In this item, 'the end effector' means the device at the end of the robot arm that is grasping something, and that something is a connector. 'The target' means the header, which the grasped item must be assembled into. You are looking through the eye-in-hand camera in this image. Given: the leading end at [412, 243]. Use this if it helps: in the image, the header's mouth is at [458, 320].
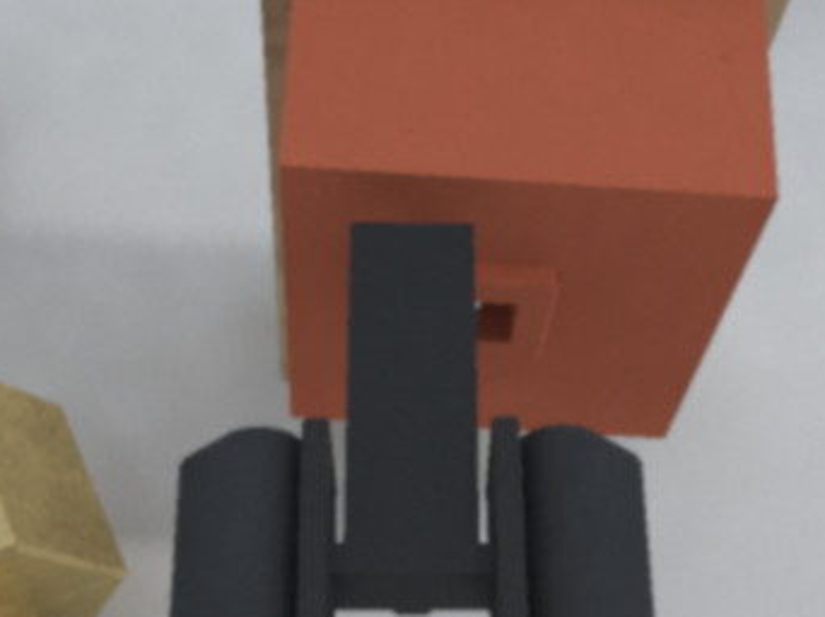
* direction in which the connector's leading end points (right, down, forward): [0.00, -0.92, 0.40]
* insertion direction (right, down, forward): [0.03, -0.93, 0.36]
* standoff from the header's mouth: 2.4 mm
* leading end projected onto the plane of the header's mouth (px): [413, 213]

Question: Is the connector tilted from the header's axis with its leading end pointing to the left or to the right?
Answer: left

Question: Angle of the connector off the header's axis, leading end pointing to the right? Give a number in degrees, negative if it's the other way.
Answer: -2

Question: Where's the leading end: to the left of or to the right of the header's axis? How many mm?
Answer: 3.4 mm left

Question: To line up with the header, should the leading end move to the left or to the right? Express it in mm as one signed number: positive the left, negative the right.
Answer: -3.4

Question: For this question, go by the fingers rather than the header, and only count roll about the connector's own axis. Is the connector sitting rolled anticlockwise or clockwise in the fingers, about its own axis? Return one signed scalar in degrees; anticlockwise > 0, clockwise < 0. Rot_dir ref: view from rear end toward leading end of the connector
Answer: 0

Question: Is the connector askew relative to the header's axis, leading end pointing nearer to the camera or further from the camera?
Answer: further

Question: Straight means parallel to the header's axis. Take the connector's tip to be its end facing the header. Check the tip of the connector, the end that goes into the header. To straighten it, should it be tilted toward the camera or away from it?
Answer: Toward the camera

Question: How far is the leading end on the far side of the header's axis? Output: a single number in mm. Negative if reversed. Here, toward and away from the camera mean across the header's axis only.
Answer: -13.0

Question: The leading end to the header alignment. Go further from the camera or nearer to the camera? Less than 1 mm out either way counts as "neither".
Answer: further

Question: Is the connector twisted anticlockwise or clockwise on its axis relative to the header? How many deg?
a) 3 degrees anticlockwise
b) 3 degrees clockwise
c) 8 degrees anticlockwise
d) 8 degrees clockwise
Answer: a

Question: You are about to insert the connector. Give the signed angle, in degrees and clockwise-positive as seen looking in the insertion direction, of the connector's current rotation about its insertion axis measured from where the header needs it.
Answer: -3°
